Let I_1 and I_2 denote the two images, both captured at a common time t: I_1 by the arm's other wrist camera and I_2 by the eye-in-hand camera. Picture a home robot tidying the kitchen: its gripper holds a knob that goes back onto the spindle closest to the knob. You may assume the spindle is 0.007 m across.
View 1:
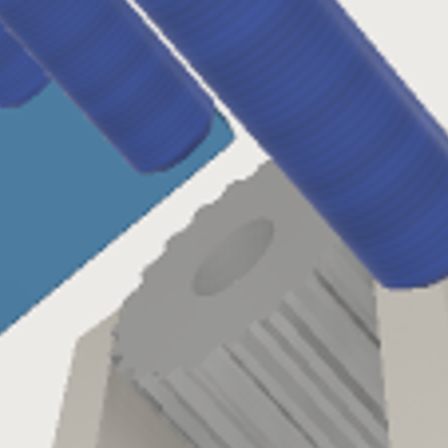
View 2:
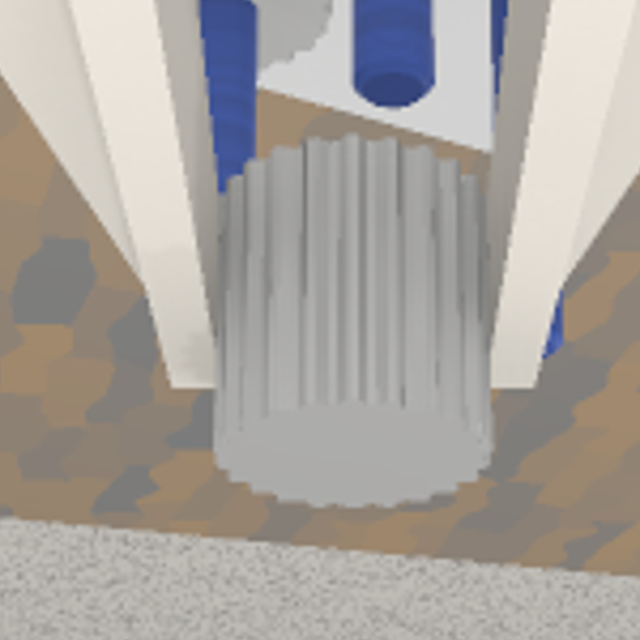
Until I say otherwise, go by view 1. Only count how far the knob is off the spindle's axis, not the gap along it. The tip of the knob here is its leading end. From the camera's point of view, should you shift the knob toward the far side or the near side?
The near side

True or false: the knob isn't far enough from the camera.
False

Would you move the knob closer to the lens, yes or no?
Yes

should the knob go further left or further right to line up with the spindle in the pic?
further right

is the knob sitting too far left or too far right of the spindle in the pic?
too far left

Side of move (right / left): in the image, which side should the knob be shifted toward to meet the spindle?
Right
